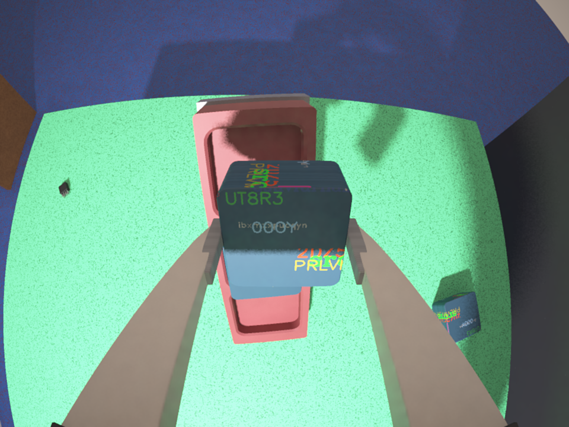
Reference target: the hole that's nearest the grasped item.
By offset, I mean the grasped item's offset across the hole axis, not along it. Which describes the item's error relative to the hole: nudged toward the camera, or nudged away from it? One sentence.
It's nudged away from the camera.

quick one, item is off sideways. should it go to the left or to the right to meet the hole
to the left

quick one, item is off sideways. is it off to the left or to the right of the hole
to the right

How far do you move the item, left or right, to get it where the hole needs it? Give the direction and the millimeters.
12.2 mm left

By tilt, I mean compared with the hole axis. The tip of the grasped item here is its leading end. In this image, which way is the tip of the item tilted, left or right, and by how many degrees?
Right, 7 degrees

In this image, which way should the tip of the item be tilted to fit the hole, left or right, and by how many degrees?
Left, 7 degrees

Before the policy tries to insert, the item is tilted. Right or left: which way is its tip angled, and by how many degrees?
Right, 7 degrees
